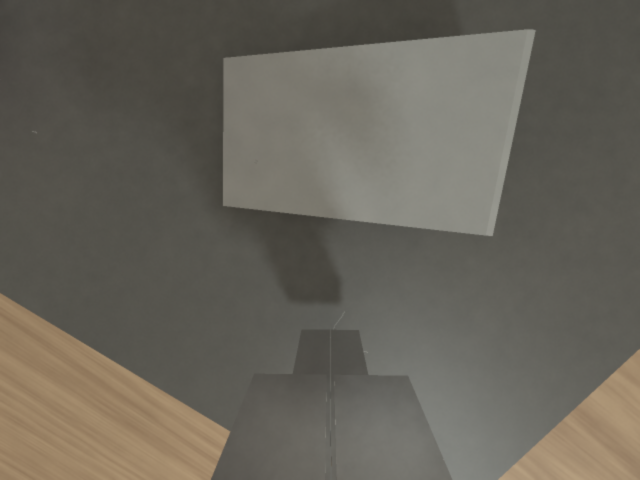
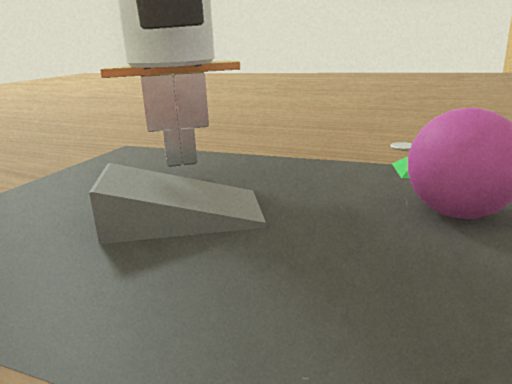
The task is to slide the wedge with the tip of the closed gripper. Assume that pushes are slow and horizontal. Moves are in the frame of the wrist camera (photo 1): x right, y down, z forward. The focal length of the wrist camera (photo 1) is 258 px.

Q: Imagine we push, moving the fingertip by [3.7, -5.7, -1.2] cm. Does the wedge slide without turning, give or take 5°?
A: No.

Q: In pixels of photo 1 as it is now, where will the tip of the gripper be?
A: [433, 191]

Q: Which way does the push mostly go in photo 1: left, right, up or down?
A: up

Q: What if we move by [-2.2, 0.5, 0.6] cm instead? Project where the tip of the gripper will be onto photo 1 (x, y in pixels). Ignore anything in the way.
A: [277, 344]

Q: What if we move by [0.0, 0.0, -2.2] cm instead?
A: [332, 364]
